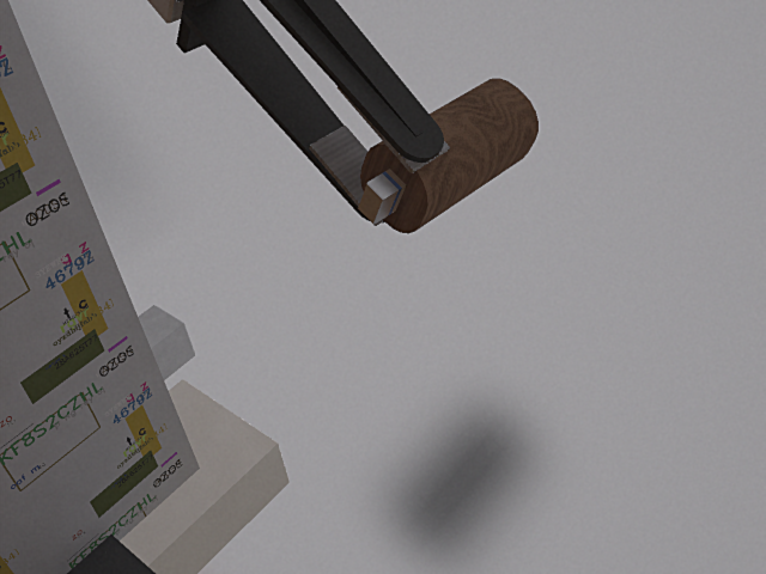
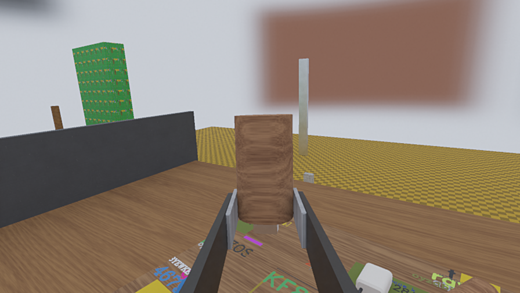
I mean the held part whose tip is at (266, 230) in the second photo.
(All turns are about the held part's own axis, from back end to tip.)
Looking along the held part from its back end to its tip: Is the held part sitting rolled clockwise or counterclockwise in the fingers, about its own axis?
Clockwise

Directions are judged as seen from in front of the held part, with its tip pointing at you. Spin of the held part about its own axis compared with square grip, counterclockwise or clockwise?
Counterclockwise

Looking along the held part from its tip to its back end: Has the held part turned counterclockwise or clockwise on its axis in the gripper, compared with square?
Counterclockwise
